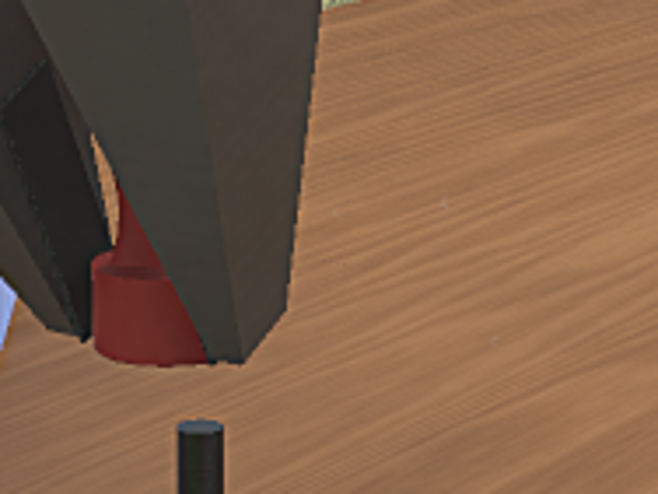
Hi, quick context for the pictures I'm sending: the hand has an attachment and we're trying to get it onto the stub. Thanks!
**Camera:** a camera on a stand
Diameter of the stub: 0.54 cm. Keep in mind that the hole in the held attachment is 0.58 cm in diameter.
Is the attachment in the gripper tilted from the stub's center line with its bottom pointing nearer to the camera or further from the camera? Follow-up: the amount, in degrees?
0 degrees
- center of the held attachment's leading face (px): (168, 347)
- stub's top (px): (199, 426)
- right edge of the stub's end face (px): (223, 426)
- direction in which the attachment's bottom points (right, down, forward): [0.01, 0.94, 0.35]
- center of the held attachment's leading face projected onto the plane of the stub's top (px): (169, 420)
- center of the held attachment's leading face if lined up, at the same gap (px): (199, 352)
